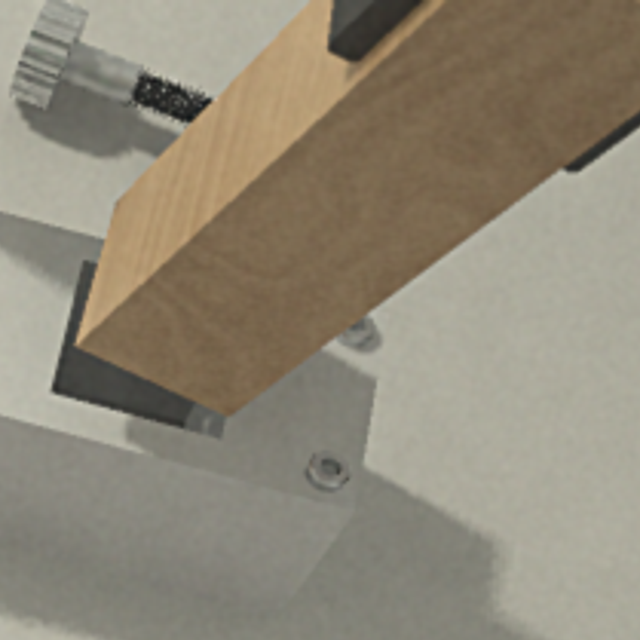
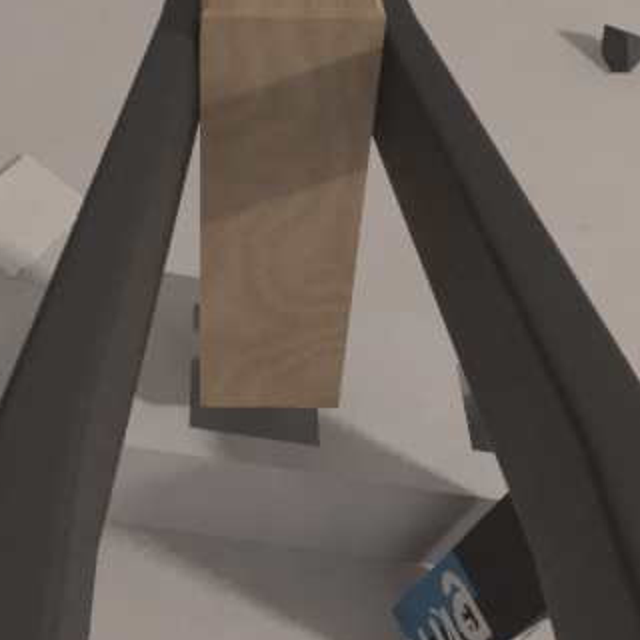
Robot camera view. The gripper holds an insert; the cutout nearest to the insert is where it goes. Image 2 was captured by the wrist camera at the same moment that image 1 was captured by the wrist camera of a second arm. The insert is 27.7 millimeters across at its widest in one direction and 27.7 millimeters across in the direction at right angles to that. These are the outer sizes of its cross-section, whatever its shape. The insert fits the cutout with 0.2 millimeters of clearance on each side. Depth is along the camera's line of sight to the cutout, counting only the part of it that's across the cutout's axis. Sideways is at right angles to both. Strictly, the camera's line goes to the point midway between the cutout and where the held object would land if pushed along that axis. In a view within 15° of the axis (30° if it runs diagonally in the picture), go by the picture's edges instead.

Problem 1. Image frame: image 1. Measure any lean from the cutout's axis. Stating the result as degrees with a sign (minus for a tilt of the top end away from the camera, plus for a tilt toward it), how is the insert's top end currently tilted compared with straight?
+3°
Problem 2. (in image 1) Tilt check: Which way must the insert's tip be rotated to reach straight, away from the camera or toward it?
The tip must be rotated 3° toward the camera.
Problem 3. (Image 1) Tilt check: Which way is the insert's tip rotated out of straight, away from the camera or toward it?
The tip is rotated 3° away from the camera.
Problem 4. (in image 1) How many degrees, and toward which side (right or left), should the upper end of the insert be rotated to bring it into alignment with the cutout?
16° to the left
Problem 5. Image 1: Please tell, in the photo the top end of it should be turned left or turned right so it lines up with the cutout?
left
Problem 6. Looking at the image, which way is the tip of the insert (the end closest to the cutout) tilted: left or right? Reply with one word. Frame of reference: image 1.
left
